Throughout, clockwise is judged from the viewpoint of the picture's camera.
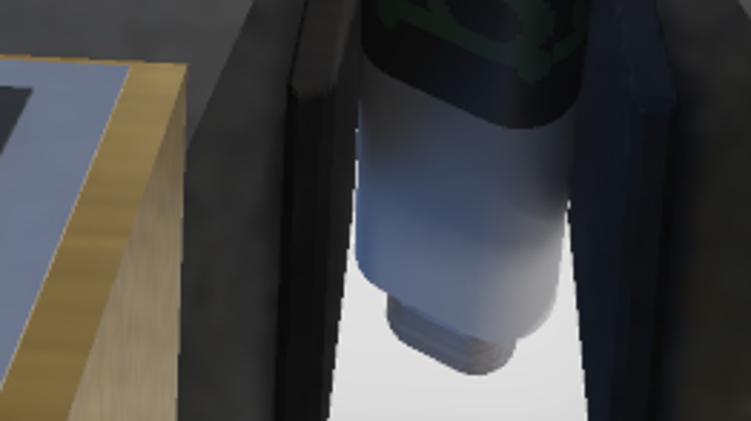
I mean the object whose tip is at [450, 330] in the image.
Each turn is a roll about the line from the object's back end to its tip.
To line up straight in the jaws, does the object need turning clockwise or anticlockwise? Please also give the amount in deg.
Anticlockwise, 28 degrees
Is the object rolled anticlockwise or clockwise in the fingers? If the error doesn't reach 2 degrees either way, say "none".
Clockwise
